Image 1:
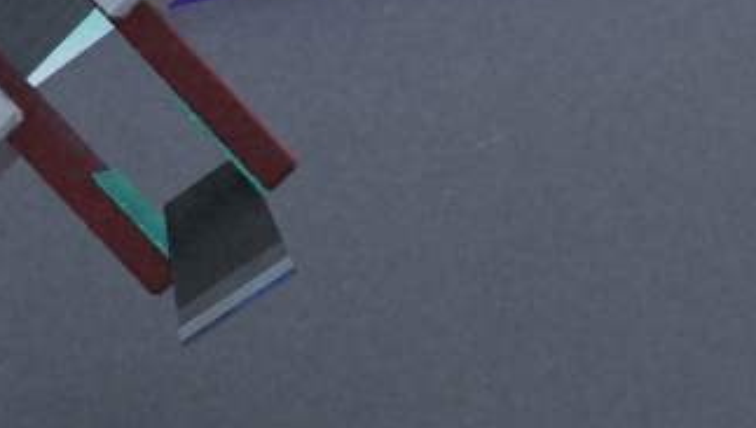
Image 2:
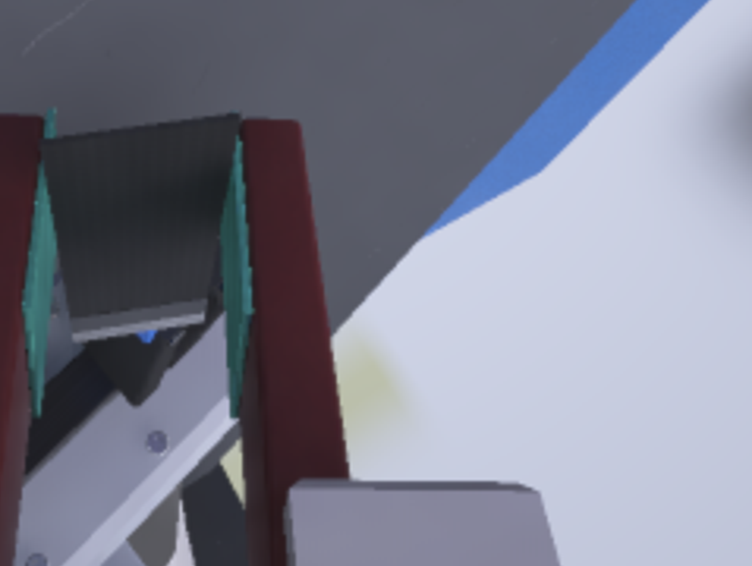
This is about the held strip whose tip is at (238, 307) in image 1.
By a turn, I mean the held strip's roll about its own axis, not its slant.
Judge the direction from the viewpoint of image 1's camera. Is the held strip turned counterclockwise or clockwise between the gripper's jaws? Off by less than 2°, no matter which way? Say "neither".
Clockwise
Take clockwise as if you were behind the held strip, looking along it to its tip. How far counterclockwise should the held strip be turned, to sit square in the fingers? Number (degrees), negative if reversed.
-9
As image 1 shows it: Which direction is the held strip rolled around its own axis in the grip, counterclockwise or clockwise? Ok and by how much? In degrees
Clockwise, 9°
